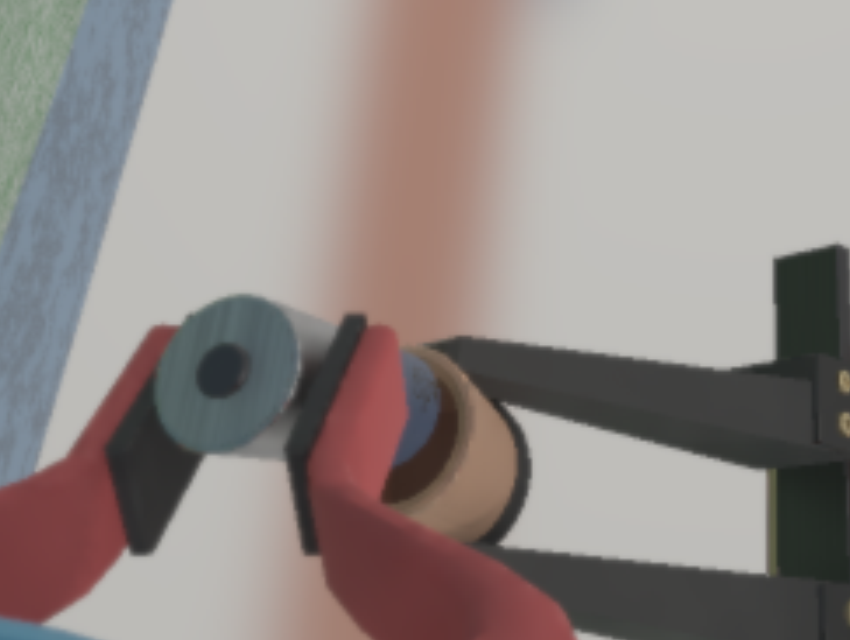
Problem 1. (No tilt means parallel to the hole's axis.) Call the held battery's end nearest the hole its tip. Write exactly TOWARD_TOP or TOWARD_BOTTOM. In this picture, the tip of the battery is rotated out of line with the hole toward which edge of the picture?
TOWARD_TOP
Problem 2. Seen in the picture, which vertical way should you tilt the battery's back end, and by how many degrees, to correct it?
Up, 6.8°
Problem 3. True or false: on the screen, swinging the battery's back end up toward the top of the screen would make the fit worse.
False
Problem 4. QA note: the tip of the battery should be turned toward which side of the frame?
Left
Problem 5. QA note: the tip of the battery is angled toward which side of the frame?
Right
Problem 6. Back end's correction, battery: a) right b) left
a
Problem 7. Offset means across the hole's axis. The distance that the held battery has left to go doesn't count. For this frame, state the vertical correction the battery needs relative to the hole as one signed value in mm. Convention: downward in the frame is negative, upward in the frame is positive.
-1.9 mm
